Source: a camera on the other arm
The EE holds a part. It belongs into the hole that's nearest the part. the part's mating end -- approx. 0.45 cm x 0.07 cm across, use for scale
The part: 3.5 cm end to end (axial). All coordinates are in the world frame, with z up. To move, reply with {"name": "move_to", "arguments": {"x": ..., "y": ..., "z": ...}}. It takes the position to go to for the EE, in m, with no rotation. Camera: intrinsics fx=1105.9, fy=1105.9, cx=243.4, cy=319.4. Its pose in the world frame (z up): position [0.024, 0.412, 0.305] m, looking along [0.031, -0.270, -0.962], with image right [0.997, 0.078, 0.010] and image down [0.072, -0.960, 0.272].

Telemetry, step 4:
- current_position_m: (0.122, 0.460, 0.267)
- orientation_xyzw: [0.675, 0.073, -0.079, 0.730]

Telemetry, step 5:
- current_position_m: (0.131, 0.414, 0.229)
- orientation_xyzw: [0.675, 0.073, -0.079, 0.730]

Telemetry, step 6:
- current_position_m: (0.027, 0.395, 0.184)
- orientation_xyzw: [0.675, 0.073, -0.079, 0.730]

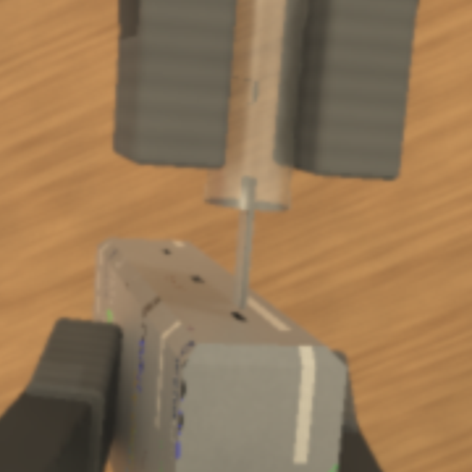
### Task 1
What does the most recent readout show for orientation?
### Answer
[0.675, 0.073, -0.079, 0.730]

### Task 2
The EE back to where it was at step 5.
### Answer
{"name": "move_to", "arguments": {"x": 0.131, "y": 0.414, "z": 0.229}}
